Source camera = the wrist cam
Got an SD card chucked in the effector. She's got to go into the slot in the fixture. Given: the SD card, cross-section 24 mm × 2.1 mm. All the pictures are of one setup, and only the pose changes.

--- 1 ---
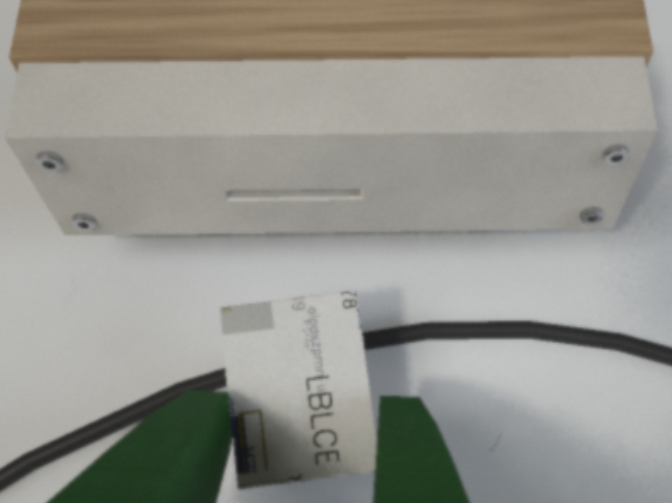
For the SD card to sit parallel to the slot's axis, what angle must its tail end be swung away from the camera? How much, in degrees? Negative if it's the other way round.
-10
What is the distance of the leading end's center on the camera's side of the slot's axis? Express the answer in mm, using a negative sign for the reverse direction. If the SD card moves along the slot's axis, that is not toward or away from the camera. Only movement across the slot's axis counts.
-3.9
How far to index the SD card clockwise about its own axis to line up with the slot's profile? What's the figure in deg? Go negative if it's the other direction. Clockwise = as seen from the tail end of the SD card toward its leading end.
0
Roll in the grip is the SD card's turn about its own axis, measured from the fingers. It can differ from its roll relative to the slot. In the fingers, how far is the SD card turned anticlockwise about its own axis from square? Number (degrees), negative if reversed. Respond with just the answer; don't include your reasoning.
-1
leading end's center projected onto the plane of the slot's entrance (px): (291, 207)
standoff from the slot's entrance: 19.7 mm

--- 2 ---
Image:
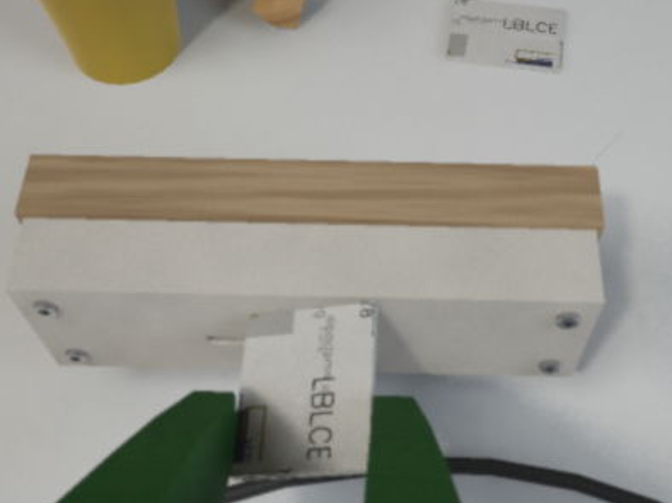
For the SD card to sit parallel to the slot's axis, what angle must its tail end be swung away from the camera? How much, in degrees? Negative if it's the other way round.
0
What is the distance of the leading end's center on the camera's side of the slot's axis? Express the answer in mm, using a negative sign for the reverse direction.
13.2
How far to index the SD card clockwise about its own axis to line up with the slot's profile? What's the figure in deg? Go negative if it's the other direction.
13
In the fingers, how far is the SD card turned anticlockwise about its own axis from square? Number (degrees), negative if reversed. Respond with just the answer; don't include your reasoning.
13
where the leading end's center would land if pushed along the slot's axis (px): (312, 309)
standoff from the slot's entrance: 0.2 mm

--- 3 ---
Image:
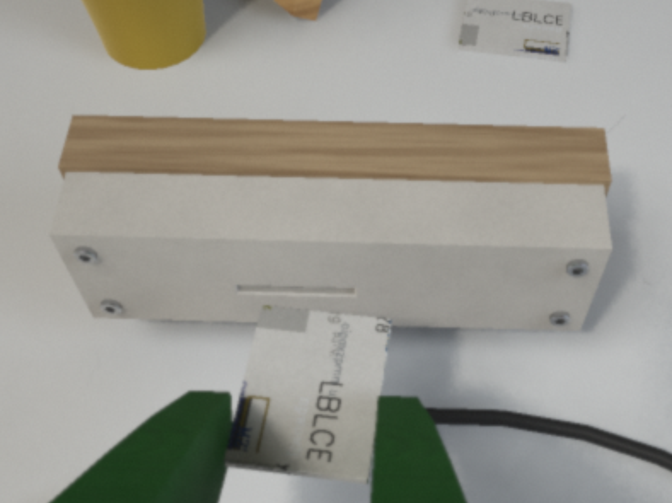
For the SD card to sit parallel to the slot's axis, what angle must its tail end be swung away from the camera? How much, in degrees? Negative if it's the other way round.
1
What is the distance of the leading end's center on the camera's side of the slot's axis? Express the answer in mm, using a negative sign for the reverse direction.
15.0
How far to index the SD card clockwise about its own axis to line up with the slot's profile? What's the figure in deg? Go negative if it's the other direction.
0
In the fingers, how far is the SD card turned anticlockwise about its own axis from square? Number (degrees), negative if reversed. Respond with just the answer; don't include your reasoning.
0
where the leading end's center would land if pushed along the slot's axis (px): (331, 250)
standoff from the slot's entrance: 14.8 mm

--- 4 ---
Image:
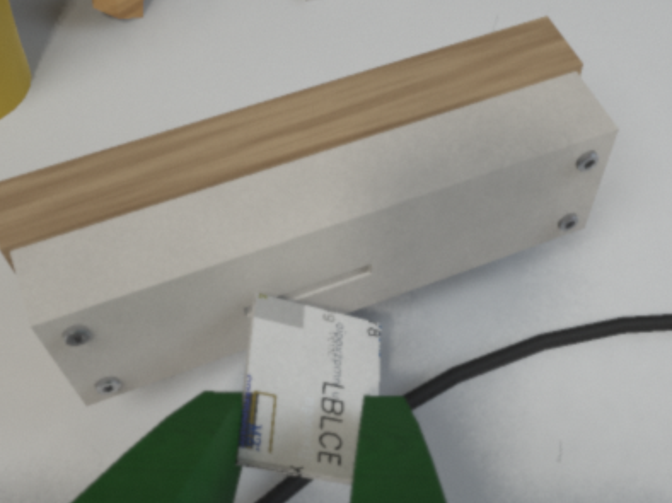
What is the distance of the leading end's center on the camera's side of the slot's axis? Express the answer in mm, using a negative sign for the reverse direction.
0.0
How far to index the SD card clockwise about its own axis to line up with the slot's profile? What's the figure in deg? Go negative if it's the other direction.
-24
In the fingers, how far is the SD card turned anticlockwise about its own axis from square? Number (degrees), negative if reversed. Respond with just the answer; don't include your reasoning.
-24
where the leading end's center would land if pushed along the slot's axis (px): (309, 290)
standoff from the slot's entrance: 4.8 mm

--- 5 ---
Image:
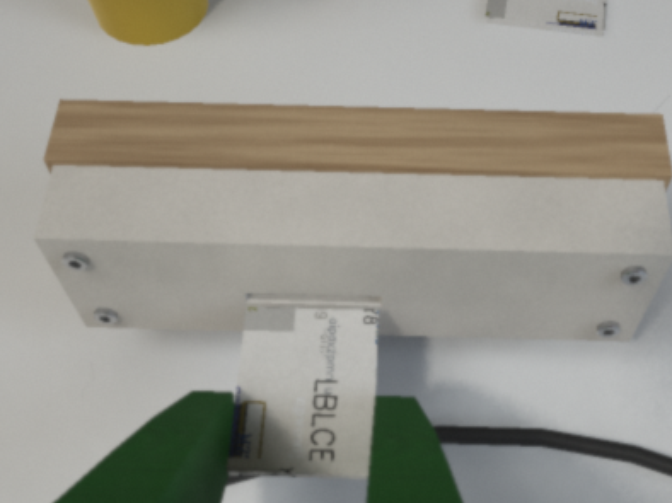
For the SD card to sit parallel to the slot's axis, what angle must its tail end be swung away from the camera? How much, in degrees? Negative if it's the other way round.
0
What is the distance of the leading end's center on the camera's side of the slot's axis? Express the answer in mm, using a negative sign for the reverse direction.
0.0
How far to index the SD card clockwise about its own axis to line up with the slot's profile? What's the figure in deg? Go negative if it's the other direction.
0
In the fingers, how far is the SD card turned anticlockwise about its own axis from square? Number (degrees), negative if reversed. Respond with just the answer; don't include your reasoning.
0
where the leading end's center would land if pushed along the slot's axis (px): (313, 299)
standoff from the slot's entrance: 2.4 mm

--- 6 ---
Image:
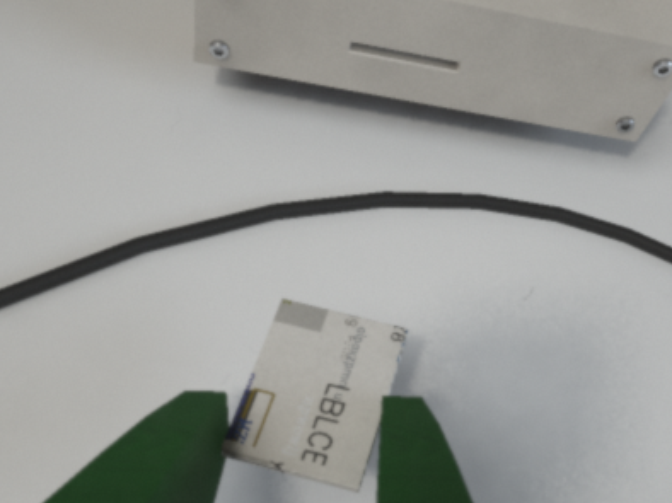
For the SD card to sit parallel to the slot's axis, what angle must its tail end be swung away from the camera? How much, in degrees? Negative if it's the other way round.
2
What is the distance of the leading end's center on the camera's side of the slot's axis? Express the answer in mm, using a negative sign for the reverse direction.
1.8
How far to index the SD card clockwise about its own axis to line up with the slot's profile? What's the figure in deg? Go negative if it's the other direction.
12
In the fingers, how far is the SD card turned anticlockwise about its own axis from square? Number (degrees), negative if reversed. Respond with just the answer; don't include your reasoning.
0
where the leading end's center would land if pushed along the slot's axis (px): (360, 48)
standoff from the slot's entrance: 67.7 mm

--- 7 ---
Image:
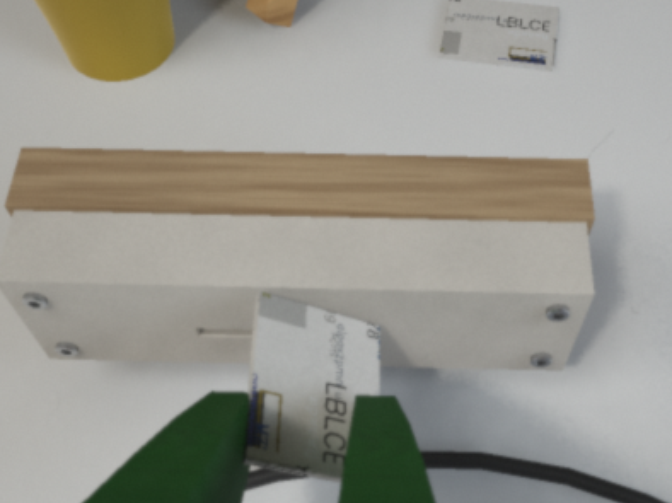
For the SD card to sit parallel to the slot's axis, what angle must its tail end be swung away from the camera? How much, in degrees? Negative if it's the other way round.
1
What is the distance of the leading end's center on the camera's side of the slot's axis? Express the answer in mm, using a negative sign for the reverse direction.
12.8
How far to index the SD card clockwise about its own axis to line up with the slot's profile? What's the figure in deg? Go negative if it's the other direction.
-29
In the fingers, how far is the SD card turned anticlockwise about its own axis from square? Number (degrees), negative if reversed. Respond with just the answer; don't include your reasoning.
-29
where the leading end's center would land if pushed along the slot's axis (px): (319, 304)
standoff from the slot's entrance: 1.4 mm

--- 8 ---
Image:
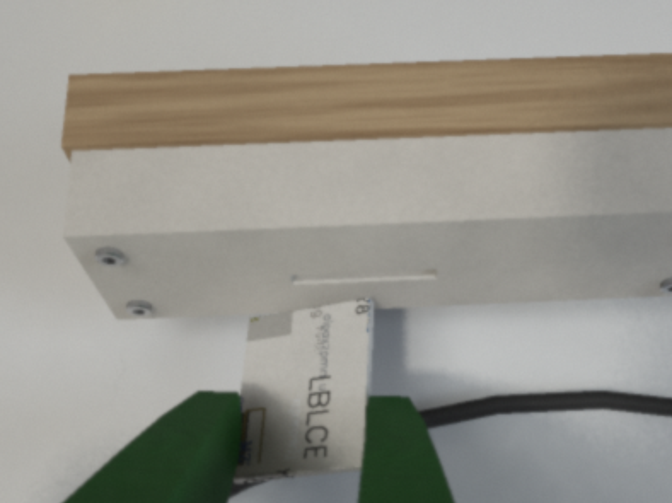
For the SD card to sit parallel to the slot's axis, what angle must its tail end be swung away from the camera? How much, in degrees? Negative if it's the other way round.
5
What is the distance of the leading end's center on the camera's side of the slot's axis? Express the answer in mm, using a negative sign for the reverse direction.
-10.7
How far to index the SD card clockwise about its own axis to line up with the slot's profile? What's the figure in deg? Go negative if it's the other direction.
20
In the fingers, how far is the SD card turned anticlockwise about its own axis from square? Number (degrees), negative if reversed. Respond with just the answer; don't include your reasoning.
20
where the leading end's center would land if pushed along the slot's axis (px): (310, 306)
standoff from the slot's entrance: 0.8 mm
